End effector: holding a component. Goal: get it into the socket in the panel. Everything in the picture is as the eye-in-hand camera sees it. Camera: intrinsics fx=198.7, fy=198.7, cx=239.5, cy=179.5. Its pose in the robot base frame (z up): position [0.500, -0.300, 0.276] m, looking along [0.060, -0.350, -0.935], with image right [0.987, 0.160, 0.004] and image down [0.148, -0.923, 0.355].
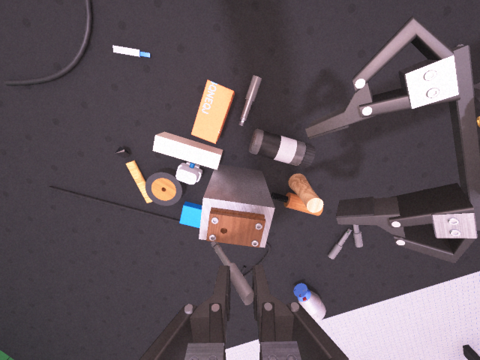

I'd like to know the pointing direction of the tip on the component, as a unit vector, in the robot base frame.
[-0.50, -0.01, -0.86]
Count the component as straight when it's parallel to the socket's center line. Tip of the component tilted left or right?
Left
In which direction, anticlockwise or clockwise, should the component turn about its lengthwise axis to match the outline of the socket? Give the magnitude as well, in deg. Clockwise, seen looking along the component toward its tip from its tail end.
Unclear from this view: somewhere between 39° clockwise and 2° anticlockwise. A closer look or another angle would help.
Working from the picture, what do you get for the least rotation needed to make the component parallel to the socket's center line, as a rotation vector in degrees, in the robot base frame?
[1, -30, 0]
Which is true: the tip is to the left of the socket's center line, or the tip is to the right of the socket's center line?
left
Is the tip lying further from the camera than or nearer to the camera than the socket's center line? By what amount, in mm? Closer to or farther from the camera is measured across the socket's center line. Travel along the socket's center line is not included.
12 mm further
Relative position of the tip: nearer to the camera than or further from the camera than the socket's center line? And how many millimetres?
12 mm further
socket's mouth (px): [223, 230]
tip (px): [213, 242]
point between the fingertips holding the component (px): [241, 277]
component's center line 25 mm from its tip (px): [226, 261]
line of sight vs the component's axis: 46°
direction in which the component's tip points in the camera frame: [-0.50, -0.37, 0.78]
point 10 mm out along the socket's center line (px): [223, 237]
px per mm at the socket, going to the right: 1.1
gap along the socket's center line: 4 mm
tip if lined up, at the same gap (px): [223, 233]
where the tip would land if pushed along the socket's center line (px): [214, 240]
